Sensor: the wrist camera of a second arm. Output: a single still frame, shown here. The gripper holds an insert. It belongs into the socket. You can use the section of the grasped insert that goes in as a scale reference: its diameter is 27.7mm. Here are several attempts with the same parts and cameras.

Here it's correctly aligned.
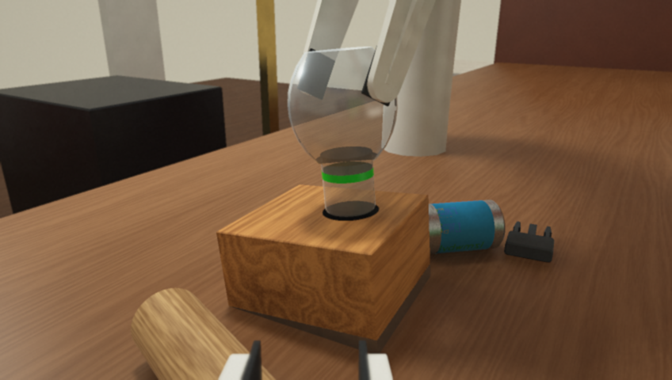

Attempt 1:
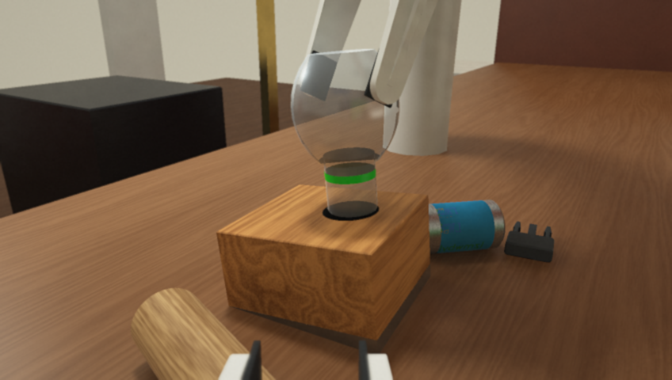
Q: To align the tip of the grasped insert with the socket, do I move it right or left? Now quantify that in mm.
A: left, 1.3 mm
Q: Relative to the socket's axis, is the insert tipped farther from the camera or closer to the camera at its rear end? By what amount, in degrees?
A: 0.0°
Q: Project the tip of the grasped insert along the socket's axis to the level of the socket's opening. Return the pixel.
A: (352, 208)

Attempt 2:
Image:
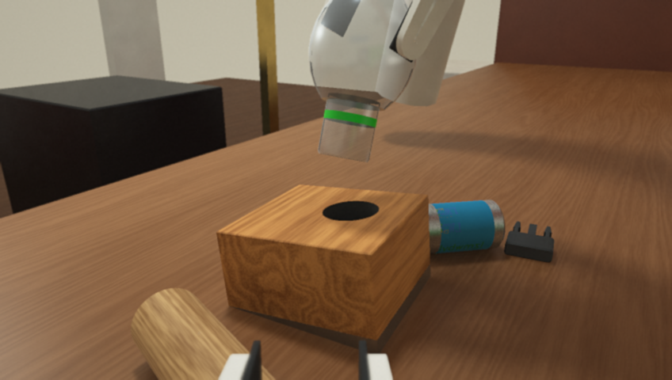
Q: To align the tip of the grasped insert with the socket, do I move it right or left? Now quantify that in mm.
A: right, 1.8 mm
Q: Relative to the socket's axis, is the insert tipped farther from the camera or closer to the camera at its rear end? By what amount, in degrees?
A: farther, 13.7°
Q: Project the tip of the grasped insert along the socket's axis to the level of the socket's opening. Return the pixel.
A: (347, 211)

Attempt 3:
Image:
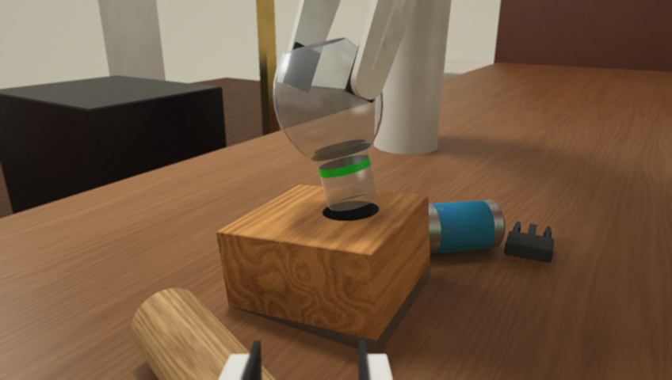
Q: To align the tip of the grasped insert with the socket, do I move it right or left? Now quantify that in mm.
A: left, 1.8 mm
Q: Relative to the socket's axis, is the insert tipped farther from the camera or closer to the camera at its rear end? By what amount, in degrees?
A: farther, 4.2°
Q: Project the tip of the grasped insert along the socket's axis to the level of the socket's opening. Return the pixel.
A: (353, 211)
